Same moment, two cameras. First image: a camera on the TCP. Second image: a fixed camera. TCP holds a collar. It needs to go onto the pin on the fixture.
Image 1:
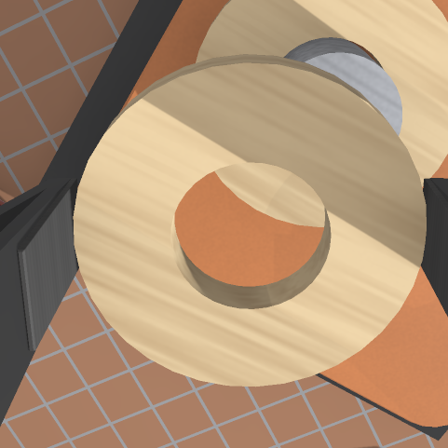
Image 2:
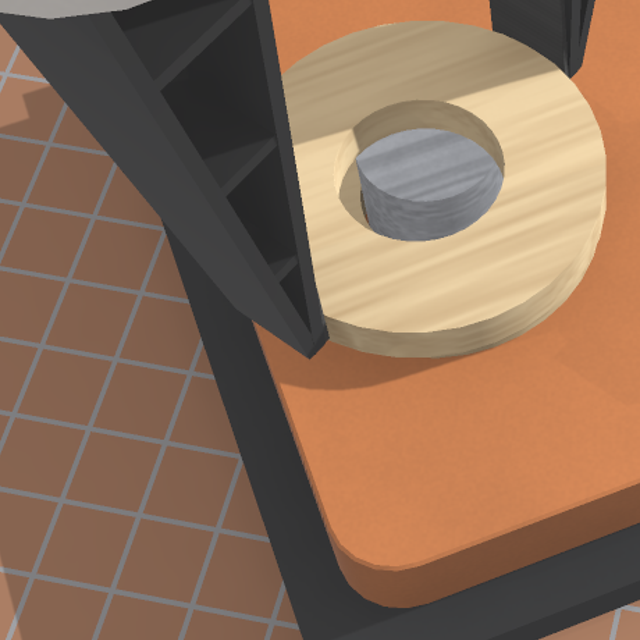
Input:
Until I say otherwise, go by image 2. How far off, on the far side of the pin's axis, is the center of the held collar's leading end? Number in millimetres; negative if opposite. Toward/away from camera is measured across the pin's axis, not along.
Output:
-18
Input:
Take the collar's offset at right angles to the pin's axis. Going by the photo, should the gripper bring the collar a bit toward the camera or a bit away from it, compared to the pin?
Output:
A bit away from the camera, 18 mm.
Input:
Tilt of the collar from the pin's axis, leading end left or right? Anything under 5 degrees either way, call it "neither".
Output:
neither
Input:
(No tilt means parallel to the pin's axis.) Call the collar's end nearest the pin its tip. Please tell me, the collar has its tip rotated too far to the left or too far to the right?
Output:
Too far to the left.
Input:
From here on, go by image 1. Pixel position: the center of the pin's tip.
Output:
(336, 118)
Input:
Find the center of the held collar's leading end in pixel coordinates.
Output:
(249, 219)
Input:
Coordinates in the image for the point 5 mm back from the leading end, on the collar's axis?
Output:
(250, 233)
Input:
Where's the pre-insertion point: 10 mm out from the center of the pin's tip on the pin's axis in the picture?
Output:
(344, 134)
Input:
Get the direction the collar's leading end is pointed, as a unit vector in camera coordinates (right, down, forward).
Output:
[-0.02, -0.34, 0.94]
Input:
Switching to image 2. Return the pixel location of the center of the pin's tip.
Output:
(427, 139)
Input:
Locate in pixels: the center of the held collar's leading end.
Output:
(422, 197)
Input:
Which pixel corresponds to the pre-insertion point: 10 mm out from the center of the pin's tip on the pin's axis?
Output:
(421, 99)
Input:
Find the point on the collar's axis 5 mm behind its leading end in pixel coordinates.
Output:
(420, 176)
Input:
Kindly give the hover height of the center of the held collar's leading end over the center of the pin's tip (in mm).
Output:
13 mm
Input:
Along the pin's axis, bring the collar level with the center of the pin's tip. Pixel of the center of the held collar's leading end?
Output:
(431, 249)
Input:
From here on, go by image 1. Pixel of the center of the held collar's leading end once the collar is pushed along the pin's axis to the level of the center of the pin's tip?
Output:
(250, 189)
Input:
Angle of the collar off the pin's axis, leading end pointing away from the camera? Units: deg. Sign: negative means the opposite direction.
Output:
-1
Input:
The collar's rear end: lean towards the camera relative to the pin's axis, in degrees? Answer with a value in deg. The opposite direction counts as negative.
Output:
-1
